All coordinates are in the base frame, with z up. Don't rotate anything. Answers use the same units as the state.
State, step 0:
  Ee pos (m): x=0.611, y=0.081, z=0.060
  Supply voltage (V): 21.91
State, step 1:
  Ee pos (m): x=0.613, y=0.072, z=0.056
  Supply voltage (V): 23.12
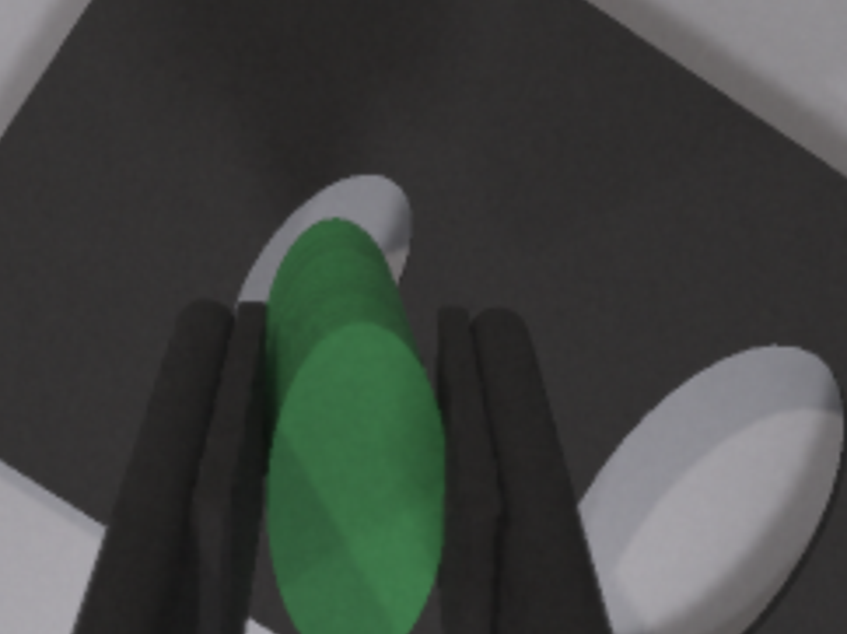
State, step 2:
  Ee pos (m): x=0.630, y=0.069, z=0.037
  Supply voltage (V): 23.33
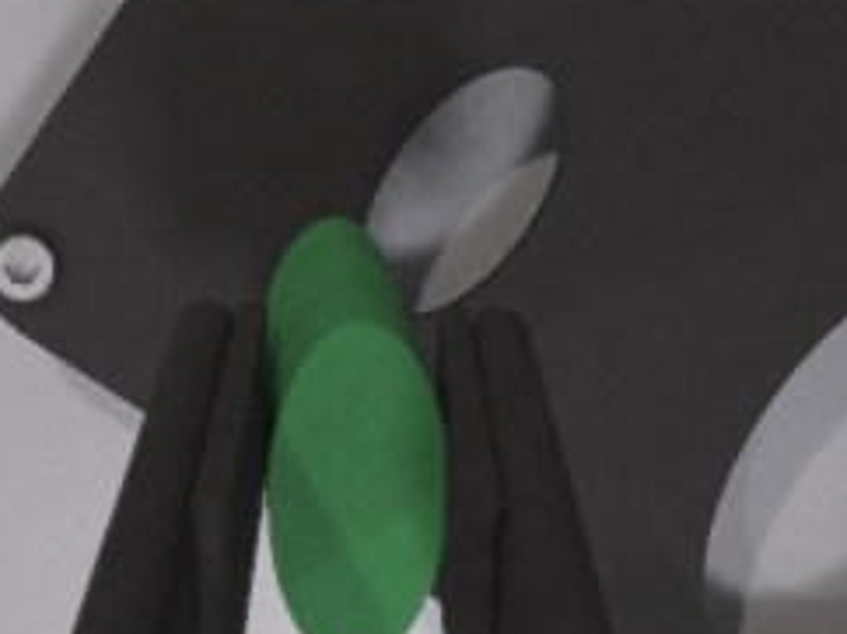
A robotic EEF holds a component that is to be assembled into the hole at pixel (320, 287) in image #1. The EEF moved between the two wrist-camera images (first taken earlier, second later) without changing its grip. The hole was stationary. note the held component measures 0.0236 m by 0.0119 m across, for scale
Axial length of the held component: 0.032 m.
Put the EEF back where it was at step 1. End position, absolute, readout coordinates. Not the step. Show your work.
Now at x=0.630, y=0.069, z=0.037
Move by x=-0.017, y=0.003, z=0.019
x: 0.630 - 0.017 = 0.613
y: 0.069 + 0.003 = 0.072
z: 0.037 + 0.019 = 0.056
=> x=0.613, y=0.072, z=0.056

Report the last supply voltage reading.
23.33 V

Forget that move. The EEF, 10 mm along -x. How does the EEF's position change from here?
x=-0.010, y=0.000, z=0.000
